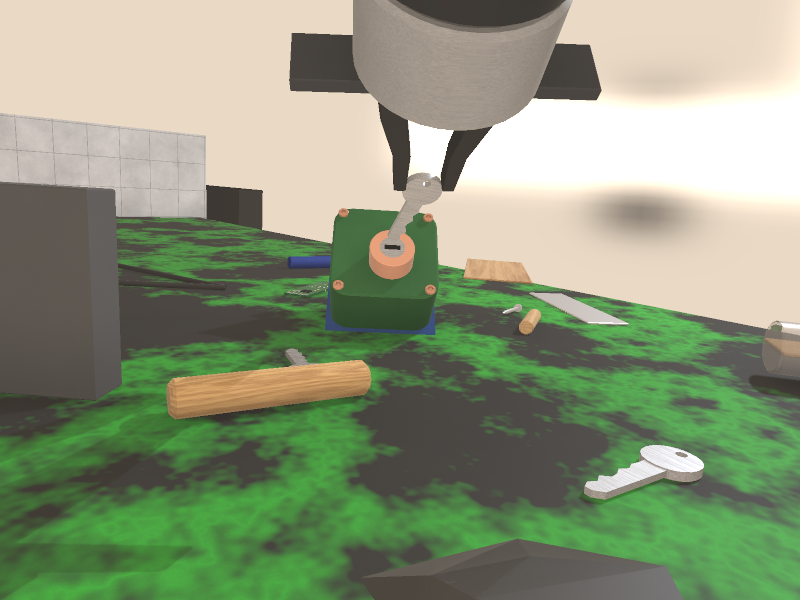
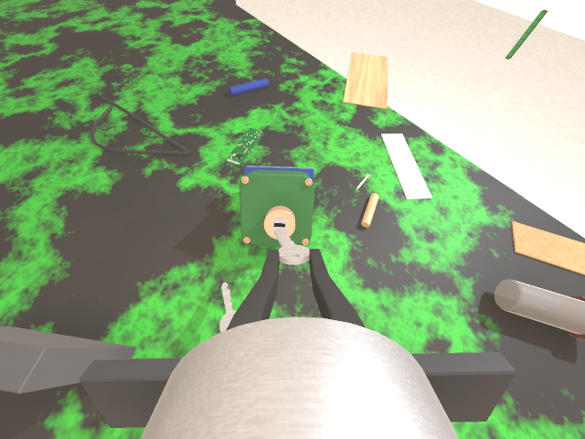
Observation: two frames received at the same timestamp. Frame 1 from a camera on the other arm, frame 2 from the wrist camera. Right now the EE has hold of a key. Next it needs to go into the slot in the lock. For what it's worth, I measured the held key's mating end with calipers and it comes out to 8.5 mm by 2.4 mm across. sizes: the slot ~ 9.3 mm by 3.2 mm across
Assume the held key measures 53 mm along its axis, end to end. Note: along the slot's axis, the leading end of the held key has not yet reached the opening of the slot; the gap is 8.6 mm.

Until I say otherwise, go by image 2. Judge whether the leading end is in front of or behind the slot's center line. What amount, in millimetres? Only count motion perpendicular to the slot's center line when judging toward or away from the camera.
1.4 mm behind
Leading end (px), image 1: (393, 239)
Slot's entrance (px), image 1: (392, 247)
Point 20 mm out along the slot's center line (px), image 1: (395, 224)
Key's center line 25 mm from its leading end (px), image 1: (409, 211)
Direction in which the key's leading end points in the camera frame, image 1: [-0.34, 0.50, 0.80]
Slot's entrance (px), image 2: (279, 225)
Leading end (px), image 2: (278, 230)
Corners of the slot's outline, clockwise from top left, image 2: (274, 223), (285, 223), (285, 227), (273, 226)
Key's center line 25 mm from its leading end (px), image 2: (286, 242)
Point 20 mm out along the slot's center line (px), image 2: (278, 233)
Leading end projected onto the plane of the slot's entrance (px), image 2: (279, 226)
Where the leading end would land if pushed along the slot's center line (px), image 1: (392, 249)

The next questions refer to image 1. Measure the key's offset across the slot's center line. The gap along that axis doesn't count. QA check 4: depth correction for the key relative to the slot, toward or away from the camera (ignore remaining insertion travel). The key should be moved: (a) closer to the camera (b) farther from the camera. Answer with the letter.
b

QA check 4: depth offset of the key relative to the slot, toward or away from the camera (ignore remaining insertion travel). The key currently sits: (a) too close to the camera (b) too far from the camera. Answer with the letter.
a

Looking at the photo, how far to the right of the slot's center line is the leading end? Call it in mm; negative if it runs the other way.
-0.1
